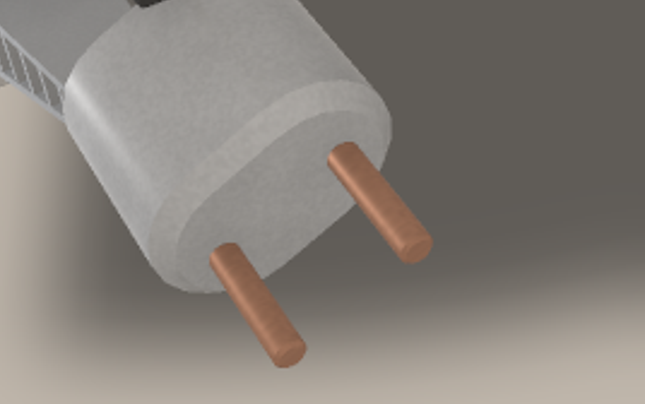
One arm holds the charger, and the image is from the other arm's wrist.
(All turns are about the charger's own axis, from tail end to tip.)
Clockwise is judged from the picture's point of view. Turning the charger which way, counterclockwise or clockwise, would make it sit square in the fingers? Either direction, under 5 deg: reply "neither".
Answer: clockwise

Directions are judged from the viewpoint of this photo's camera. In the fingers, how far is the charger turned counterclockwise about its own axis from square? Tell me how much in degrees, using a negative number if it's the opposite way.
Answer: +27
